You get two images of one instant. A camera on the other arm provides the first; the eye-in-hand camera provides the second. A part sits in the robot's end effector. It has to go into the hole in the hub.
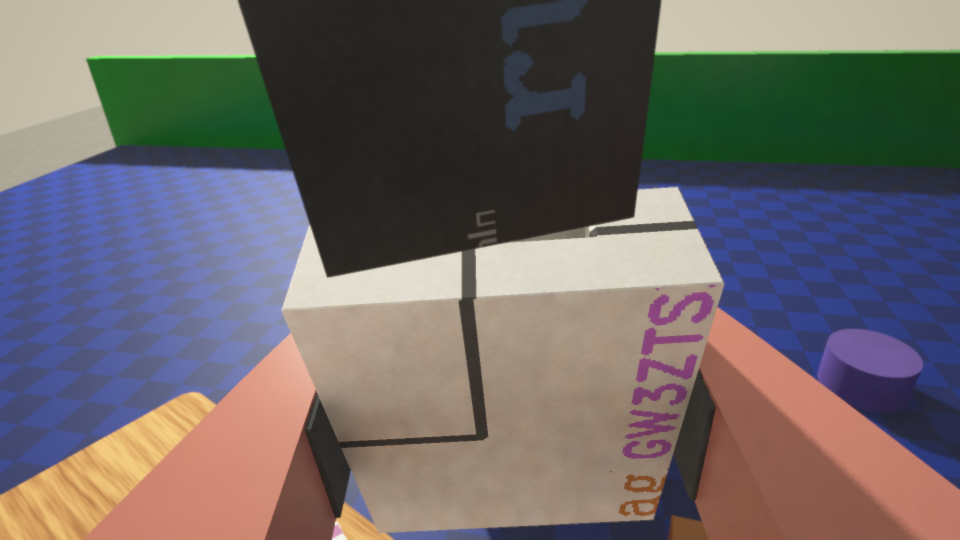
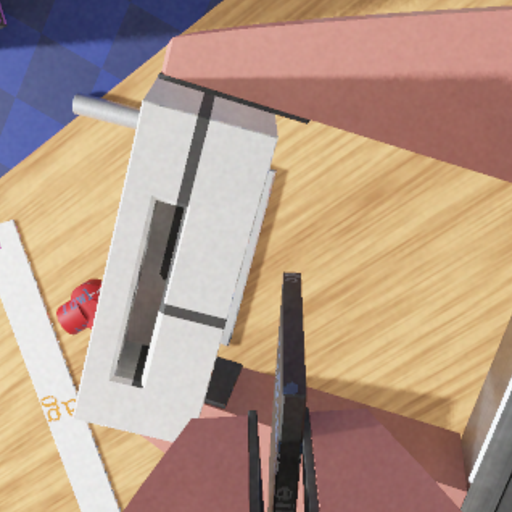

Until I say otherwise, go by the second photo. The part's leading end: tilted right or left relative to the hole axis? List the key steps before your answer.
Leading end at [284, 365]
30 mm back along its center line: [284, 503]
If it were straight, that would be at [295, 505]
The difference has a component of 11.7 px left
At about 10.88 px/mm, that's 11.7 / 10.88 = 1.1 mm
Its rear end leans asin(1.1 / 30) = 2° that way, so its leading end points right
=> right
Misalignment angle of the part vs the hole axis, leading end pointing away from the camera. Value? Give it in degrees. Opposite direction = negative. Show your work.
If it were straight, the part would be seen about 25° from end-on
It's seen about 25° from end-on
Its rear end leans 25 - 25 = 0°
=> 0
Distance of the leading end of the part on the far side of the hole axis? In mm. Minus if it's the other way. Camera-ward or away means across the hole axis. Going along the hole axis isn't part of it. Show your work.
The second photo: leading end at [284, 365], hole at [147, 296]
The first photo: leading end at [482, 240], hole at [478, 230]
Let g be the gap along the axis, d the offset away from the second photo's camera, and s the offset to the right in the second photo
s ≈ 18.1 mm
In the second photo it looks 3.5 mm out along the axis: 0.37 g + 0.91 d - 0.18 s = 3.5
In the first photo it looks -0.8 mm out along the axis: 0.78 g - 0.08 d - 0.62 s = -0.8
Solving: g = 13.6 mm, d = 1.9 mm
=> 1.9
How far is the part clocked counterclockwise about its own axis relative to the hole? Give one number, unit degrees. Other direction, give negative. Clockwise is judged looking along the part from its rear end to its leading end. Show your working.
Across its leading end, its midline runs from [275, 365] to [293, 366]
Matched to the hole, that would run from [276, 363] to [292, 367]
So it's rolled about 12° counterclockwise
=> 12
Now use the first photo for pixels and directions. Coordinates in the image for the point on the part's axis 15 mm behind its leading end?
[466, 44]
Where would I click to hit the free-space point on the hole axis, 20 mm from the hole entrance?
[463, 62]
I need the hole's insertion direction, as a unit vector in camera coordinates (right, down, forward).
[0.07, 0.74, 0.67]
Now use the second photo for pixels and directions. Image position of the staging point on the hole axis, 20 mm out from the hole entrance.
[129, 360]
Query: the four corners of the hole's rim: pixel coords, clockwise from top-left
[155, 201], [184, 209], [140, 384], [113, 377]
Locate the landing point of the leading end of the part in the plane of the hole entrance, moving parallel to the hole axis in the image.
[281, 323]
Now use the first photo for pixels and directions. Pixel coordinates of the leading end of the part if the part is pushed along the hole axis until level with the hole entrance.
[492, 351]
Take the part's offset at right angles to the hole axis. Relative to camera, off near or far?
Near
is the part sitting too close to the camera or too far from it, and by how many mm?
too close to the camera, 18.2 mm
